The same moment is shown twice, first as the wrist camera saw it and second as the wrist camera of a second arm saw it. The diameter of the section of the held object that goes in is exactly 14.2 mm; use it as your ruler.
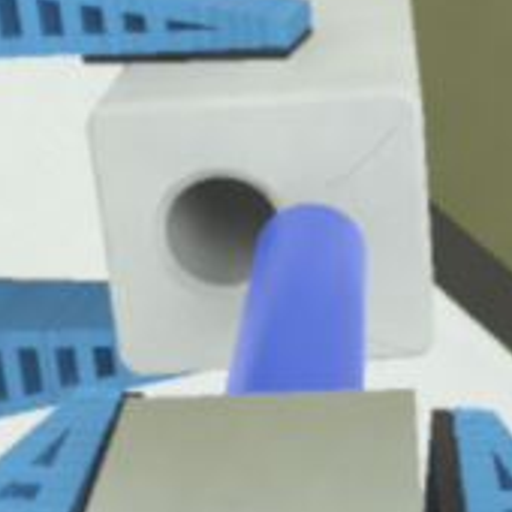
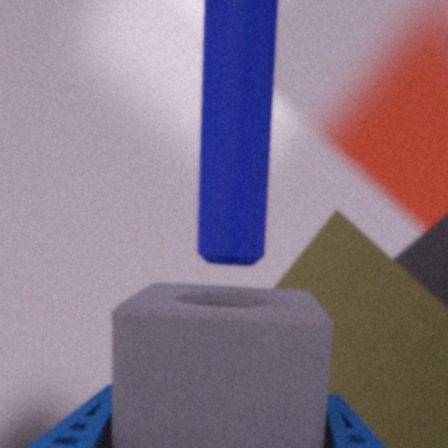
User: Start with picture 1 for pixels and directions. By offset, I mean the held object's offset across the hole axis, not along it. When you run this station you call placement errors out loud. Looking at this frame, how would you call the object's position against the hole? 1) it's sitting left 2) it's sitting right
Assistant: 2
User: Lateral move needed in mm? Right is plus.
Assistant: -11.8 mm
